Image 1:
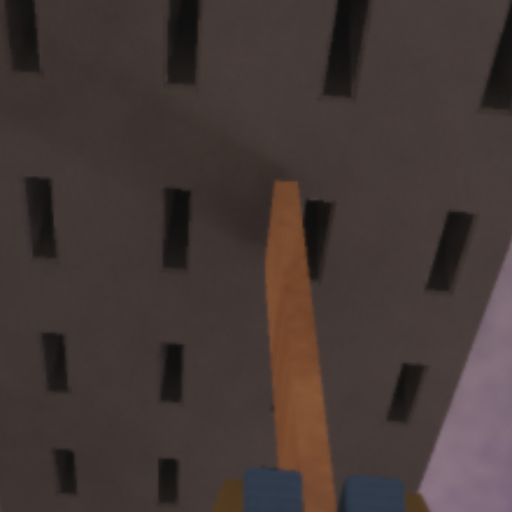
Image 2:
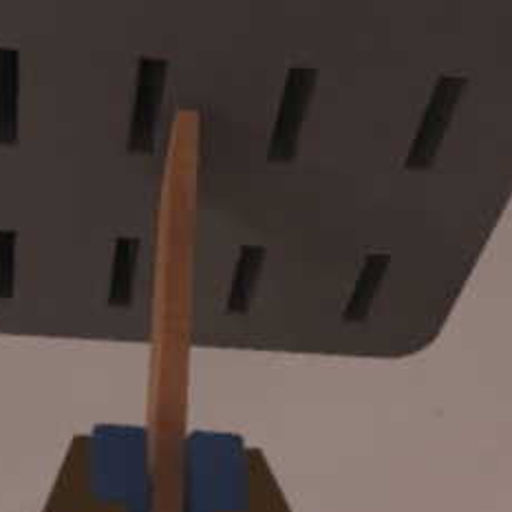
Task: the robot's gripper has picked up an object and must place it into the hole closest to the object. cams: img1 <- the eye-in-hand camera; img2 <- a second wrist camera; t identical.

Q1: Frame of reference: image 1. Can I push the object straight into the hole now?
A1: No. Tilt the object's back end 4° left and 5° farther from the camera, pivoting on its tip. Move the object 5 mm right and 6 mm farther from the camera. Then guide it straight in.
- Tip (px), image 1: (280, 225)
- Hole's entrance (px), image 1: (312, 243)
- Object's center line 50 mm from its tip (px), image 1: (300, 449)
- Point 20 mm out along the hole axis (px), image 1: (311, 328)
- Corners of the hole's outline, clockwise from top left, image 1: (306, 201), (332, 203), (317, 282), (293, 280)
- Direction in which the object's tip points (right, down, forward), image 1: [0.01, -0.72, 0.69]
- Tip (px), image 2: (179, 150)
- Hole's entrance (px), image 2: (147, 109)
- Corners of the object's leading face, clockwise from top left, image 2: (176, 108), (199, 110), (182, 189), (161, 187)
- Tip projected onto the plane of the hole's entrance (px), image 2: (178, 140)
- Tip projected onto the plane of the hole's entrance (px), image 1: (280, 214)
